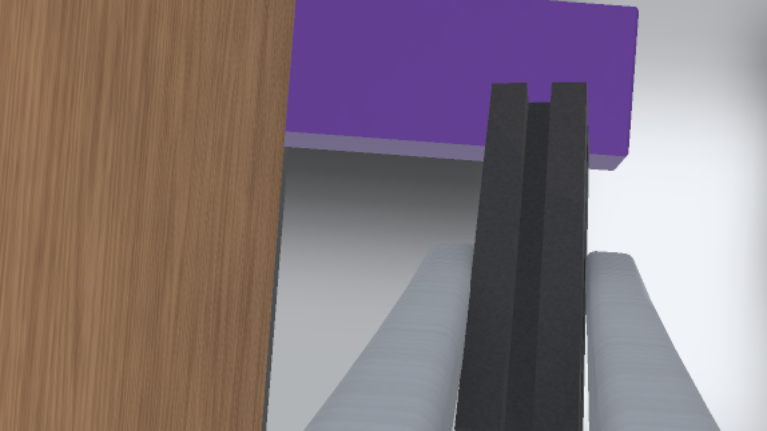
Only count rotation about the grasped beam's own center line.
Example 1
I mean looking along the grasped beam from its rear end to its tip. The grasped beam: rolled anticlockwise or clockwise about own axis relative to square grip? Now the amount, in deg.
anticlockwise, 6 deg
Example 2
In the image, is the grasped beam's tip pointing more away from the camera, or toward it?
away
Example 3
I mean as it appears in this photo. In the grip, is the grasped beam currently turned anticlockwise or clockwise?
anticlockwise
